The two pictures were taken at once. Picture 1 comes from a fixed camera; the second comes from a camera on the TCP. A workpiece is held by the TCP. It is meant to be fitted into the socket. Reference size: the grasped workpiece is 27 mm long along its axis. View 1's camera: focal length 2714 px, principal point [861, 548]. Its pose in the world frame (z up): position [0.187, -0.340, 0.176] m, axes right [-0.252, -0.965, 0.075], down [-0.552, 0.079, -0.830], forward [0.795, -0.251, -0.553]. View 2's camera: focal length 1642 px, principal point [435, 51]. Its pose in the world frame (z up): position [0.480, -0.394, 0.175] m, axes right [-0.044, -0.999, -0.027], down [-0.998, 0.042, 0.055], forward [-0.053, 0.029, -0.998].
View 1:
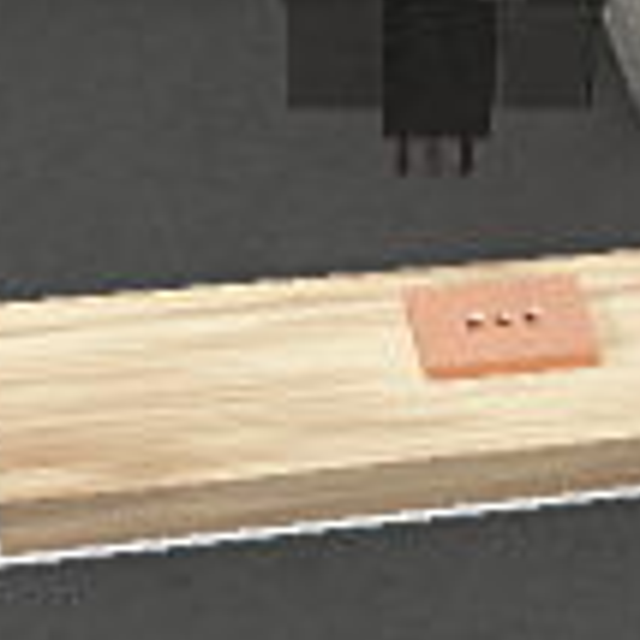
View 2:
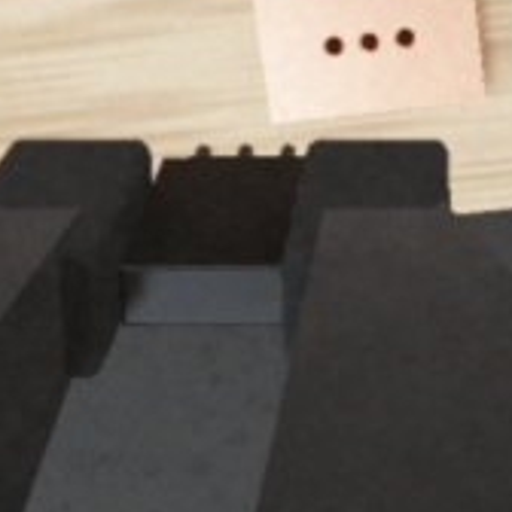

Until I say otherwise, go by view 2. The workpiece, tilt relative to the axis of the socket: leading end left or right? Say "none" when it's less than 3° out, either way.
none
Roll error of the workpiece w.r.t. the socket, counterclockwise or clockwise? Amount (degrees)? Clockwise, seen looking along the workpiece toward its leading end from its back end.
clockwise, 6°
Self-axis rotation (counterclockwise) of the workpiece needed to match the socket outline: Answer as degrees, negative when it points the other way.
6
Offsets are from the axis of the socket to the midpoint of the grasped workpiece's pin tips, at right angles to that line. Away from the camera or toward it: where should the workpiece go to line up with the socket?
Toward it
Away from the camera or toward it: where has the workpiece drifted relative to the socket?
Away from it
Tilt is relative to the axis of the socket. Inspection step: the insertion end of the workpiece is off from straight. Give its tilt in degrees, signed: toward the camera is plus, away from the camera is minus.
2°
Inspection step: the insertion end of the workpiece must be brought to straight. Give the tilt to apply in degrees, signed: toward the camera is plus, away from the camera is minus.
-2°
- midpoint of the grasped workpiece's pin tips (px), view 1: [433, 172]
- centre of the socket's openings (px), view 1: [503, 319]
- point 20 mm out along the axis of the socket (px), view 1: [511, 190]
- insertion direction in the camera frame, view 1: [-0.14, 0.69, 0.71]
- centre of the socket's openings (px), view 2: [369, 42]
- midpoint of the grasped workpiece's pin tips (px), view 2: [246, 151]
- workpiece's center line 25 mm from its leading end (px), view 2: [208, 285]
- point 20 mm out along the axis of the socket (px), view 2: [360, 105]
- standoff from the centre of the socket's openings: 24.7 mm
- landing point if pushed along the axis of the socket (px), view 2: [274, 68]
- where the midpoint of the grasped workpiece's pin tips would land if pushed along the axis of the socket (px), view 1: [426, 335]
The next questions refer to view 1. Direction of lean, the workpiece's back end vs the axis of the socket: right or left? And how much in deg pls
right, 1°
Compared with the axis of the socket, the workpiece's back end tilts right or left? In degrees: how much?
right, 1°
